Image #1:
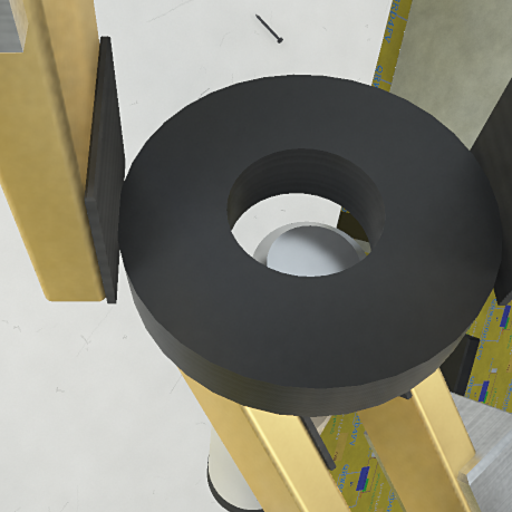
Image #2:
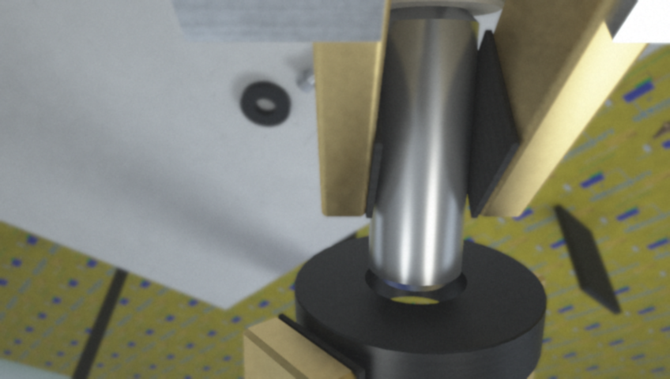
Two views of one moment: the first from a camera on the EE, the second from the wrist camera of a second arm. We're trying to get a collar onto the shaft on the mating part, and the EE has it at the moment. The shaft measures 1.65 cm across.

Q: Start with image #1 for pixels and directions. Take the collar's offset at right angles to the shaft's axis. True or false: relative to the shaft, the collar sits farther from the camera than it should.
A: True

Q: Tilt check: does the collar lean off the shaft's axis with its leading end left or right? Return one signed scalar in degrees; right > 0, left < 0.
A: 3

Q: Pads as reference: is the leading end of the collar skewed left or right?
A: right
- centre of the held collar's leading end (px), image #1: [298, 250]
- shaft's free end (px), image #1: [313, 264]
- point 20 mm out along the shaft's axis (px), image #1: [343, 170]
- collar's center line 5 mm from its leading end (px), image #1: [302, 229]
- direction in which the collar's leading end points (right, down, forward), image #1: [0.05, 0.51, 0.86]
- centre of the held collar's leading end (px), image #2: [415, 277]
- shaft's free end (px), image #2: [413, 275]
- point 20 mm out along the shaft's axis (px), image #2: [408, 372]
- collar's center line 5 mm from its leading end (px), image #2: [414, 301]
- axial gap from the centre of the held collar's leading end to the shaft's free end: 1.4 mm
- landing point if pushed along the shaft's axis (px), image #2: [415, 270]
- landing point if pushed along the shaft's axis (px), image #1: [297, 256]
